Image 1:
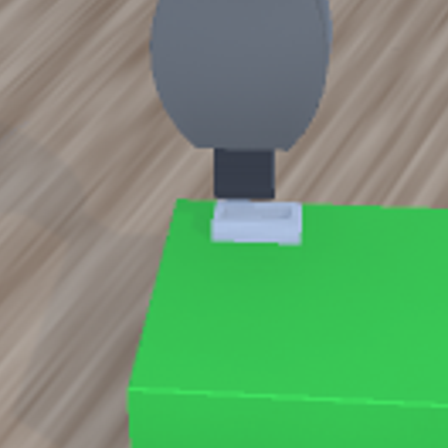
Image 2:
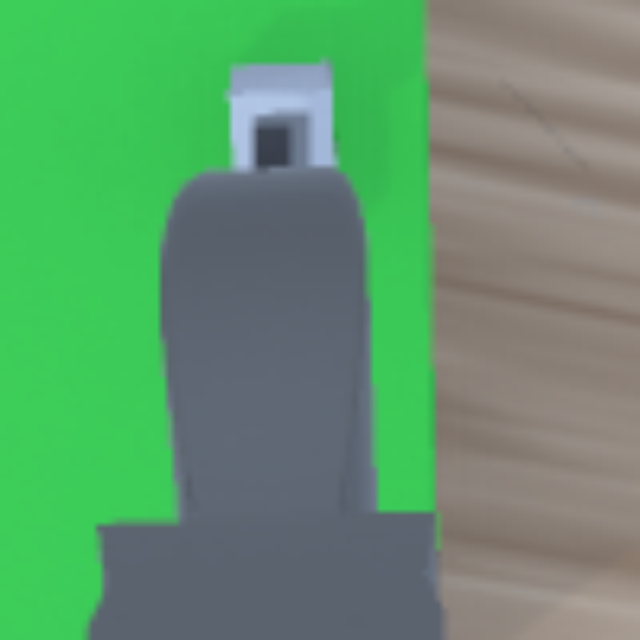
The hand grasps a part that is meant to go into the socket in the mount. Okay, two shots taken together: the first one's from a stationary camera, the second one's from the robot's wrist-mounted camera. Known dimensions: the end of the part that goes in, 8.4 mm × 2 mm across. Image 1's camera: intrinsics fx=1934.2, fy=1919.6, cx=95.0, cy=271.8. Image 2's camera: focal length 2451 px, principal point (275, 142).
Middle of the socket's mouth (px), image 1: (257, 212)
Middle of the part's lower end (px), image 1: (245, 196)
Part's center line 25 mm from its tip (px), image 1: (241, 37)
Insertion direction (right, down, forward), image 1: [0.06, 0.83, 0.55]
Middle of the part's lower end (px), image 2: (275, 186)
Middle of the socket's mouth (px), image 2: (285, 185)
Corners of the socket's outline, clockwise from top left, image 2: (253, 114), (308, 112), (316, 253), (262, 255)
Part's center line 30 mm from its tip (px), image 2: (276, 530)
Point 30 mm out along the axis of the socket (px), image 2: (286, 520)
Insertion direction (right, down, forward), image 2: [0.00, -0.51, 0.86]
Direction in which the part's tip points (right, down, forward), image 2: [0.00, -0.51, 0.86]
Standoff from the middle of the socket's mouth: 2.8 mm
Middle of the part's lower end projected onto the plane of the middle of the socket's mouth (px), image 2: (276, 160)
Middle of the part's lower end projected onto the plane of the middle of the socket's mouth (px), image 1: (245, 213)

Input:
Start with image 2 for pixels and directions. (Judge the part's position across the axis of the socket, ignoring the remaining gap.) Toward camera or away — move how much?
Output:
1.6 mm away from the camera.

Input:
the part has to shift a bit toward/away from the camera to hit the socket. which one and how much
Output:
away, 1.6 mm
